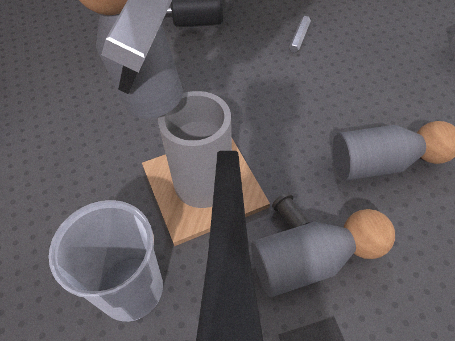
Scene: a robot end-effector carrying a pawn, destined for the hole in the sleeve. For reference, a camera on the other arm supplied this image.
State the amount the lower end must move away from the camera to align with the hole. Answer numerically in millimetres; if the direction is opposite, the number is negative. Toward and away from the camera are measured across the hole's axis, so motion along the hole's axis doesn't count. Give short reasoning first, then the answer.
Lower end at (153, 97), hole at (194, 117)
Gap along the axis ≈ 6.6 mm
Pushed straight in, it lands at (156, 107)
Its miss has a component of 16.2 px farther from the camera
Scale that way ≈ 1.62 px/mm
Offset = 16.2 / 1.62 = 10.0 mm
Answer: -10.0
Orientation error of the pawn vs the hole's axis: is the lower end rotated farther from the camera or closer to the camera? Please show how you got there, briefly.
If it were straight, the pawn would be seen about 46° from end-on
It's seen about 49° from end-on
Its rear end leans 49 - 46 = 3° farther from the camera, so its lower end points closer to the camera
Answer: Closer
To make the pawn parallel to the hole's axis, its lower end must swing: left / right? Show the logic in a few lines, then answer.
Lower end at (153, 97)
30 mm back along its center line: (131, 41)
If it were straight, that would be at (140, 41)
The difference has a component of 8.8 px left
At about 2.61 px/mm, that's 8.8 / 2.61 = 3.4 mm
Its rear end leans asin(3.4 / 30) = 7° that way, so its lower end points right
Answer: Left
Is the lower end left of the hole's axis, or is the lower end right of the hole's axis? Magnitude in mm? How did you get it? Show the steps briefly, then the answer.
Lower end at (153, 97), hole at (194, 117)
Gap along the axis ≈ 6.6 mm
Pushed straight in, it lands at (156, 107)
Its miss has a component of 35.6 px left
Scale that way ≈ 2.21 px/mm
Offset = 35.6 / 2.21 = 16.1 mm
Answer: 16.1 mm left
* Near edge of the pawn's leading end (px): (156, 117)
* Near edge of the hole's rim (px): (199, 139)
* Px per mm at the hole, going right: 2.2
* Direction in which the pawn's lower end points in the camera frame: [0.15, 0.58, 0.80]
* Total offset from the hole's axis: 19.0 mm
